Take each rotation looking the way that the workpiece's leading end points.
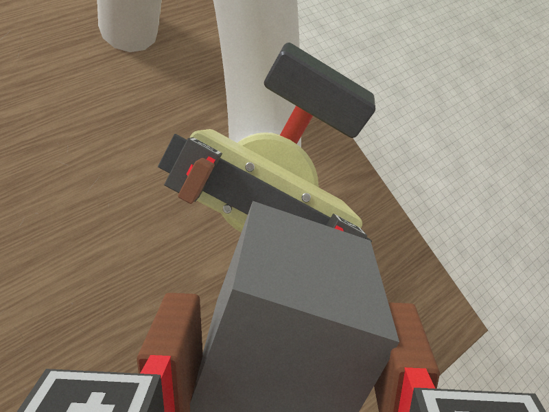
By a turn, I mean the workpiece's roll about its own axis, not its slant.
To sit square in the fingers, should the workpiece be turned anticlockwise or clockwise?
anticlockwise

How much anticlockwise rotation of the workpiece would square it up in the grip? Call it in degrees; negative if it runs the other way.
18.1
